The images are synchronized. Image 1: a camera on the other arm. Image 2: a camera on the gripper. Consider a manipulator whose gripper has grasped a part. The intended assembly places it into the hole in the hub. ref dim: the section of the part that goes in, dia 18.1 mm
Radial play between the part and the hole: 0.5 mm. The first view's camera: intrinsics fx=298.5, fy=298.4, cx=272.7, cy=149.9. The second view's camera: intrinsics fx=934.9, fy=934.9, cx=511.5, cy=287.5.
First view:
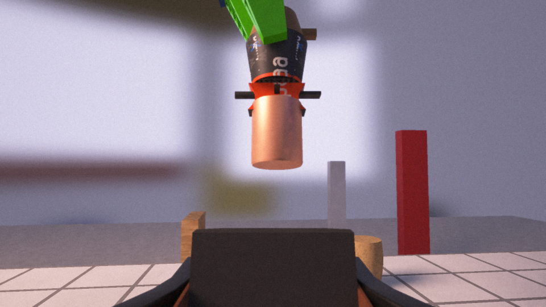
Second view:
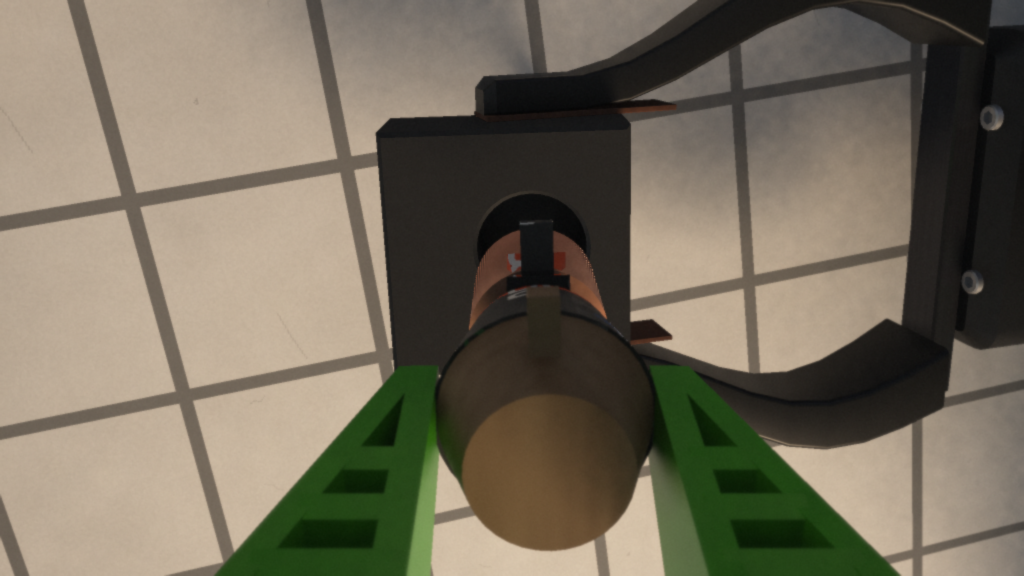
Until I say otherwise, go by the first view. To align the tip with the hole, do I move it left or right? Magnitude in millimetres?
0.0 mm
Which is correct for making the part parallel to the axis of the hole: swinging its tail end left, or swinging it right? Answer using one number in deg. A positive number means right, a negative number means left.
0
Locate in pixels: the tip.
(276, 165)
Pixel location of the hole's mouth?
(277, 228)
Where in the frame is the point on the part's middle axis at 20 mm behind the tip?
(276, 111)
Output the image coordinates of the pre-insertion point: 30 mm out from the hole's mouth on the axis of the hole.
(276, 141)
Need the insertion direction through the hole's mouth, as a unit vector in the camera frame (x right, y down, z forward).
[0.00, 0.97, -0.24]
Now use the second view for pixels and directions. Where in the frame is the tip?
(534, 284)
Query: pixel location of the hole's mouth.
(531, 248)
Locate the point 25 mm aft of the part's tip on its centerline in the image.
(539, 342)
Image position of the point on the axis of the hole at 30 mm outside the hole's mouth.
(536, 302)
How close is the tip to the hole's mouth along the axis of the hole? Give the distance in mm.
21.2 mm
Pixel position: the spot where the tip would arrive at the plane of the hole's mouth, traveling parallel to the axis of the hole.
(531, 248)
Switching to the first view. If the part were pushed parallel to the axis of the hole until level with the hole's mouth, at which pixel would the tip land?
(277, 228)
